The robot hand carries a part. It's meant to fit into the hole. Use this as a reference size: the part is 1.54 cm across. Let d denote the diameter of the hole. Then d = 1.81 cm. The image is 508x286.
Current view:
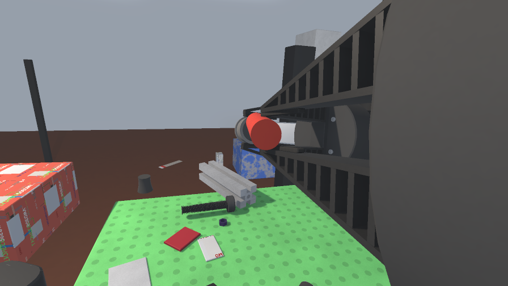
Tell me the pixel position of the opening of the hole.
(253, 130)

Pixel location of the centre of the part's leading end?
(256, 122)

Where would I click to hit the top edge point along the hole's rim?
(253, 118)

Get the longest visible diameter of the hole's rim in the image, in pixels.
23 px

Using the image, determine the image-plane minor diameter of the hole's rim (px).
22 px

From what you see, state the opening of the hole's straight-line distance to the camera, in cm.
18.8 cm

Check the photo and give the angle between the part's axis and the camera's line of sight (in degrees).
7°

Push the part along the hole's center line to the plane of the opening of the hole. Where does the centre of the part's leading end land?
(255, 122)

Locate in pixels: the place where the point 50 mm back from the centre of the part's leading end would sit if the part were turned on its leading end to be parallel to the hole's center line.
(270, 119)

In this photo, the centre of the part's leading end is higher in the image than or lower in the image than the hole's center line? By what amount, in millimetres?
higher, 5.8 mm

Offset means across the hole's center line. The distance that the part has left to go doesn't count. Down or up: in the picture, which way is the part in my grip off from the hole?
up

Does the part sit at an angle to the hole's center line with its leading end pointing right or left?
right

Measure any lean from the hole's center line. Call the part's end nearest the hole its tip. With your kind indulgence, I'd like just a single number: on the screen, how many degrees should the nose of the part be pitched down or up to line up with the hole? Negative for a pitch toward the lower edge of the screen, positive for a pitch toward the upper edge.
-7°

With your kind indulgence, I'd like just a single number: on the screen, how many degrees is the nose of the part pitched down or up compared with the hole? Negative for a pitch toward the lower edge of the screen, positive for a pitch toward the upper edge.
+7°
